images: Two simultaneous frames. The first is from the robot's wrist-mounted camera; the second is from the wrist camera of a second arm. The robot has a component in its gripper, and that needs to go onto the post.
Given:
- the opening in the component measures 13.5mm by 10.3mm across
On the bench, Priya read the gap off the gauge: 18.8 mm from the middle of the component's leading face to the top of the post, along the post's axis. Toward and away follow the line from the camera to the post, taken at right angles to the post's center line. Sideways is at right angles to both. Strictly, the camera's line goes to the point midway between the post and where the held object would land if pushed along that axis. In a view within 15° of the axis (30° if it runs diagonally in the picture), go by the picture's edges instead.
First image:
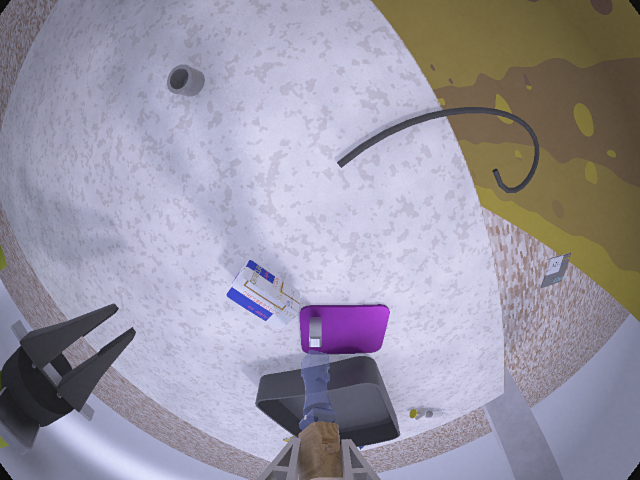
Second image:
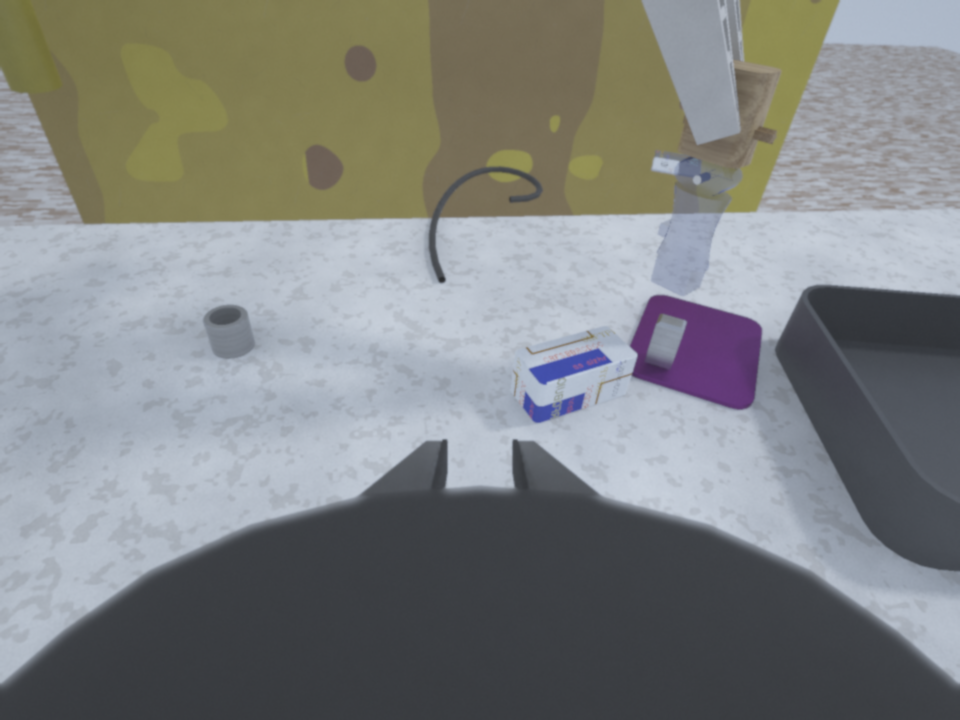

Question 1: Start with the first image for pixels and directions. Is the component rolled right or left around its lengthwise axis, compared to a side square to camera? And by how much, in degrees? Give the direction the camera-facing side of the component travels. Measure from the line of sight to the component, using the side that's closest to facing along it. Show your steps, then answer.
Across its leading end, its midline runs from (305,356) to (323,360)
Square to the camera, that would run from (304,359) to (324,358)
So it's rolled about 25° right
Answer: Right, 25°
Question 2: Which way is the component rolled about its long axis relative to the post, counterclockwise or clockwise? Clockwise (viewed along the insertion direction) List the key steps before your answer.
Across its leading end, its midline runs from (305,356) to (323,360)
Matched to the post, that would run from (304,358) to (324,358)
So it's rolled about 24° clockwise
Answer: Clockwise
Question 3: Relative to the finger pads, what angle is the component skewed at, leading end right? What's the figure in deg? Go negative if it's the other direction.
-4
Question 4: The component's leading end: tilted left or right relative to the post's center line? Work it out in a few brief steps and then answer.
Leading end at (314,358)
50 mm back along its center line: (317,421)
If it were straight, that would be at (313,422)
The difference has a component of 4.1 px right
At about 1.76 px/mm, that's 4.1 / 1.76 = 2.3 mm
Its tail end leans asin(2.3 / 50) = 3° that way, so its leading end points left
Answer: Left
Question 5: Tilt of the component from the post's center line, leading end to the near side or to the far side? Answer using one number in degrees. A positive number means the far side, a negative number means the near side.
+1
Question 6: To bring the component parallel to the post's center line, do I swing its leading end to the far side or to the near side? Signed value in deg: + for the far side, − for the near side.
-1
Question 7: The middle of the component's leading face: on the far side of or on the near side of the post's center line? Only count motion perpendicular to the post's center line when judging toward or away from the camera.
Near side
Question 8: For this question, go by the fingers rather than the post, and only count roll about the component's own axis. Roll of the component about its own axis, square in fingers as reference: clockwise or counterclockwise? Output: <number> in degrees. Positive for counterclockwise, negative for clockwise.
-24
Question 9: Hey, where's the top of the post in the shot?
(315,343)
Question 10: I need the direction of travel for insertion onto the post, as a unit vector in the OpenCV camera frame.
[0.00, -0.40, 0.91]
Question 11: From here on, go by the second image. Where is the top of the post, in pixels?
(672,320)
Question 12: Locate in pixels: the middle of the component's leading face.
(674,284)
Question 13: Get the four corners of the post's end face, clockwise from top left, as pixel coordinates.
(663,314), (684,320), (681,327), (660,321)
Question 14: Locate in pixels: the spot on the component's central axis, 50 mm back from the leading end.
(708,172)
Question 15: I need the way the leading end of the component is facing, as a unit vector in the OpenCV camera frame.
[-0.05, 0.79, 0.61]
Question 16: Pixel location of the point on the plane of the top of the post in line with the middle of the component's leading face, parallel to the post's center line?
(663,318)
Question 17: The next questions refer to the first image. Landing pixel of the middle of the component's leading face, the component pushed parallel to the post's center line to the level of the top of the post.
(315,339)
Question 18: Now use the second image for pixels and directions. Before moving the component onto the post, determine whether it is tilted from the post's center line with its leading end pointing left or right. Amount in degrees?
Right, 1°
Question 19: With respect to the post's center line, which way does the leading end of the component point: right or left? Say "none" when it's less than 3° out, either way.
none
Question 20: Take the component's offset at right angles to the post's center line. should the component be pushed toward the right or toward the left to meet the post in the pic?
toward the right
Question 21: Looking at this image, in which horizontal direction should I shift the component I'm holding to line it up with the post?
To the right.
